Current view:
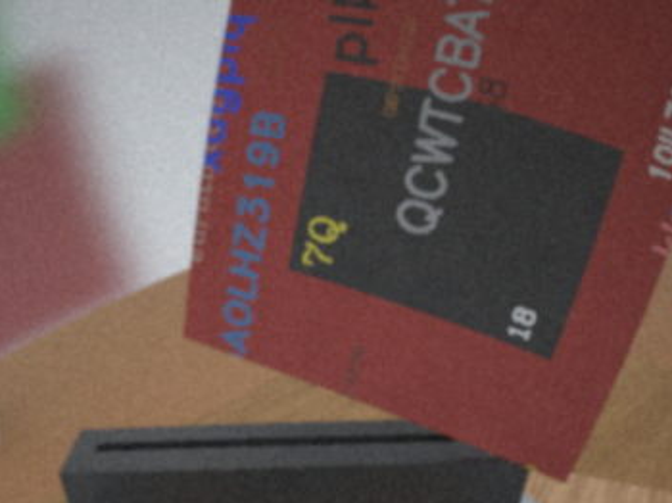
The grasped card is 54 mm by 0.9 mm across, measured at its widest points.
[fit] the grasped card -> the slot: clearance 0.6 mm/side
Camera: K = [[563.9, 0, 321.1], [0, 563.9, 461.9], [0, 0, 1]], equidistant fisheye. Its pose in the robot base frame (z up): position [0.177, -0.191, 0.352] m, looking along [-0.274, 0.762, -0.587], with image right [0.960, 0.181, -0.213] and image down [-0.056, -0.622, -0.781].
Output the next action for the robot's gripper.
Swing the grasped card's tail end 11 deg left, pivoting on its tip. Roll it 26 deg counterclockwise, as seen from its tail end. Shift the grasped card 8.9 mm left and 1.1 mm away from the camera. Then guide it straight in.

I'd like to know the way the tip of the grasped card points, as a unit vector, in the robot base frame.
[-0.38, -0.10, -0.92]

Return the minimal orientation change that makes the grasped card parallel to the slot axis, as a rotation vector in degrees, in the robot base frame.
[3, -10, 0]

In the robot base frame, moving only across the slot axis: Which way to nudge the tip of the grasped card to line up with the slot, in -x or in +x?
-x
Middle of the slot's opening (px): [294, 441]
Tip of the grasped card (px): [363, 402]
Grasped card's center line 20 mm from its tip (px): [403, 249]
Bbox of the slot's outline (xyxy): [95, 432, 494, 452]
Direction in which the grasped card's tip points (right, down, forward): [-0.19, 0.80, 0.57]
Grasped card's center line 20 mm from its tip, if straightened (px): [370, 245]
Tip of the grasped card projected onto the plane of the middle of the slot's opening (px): [361, 447]
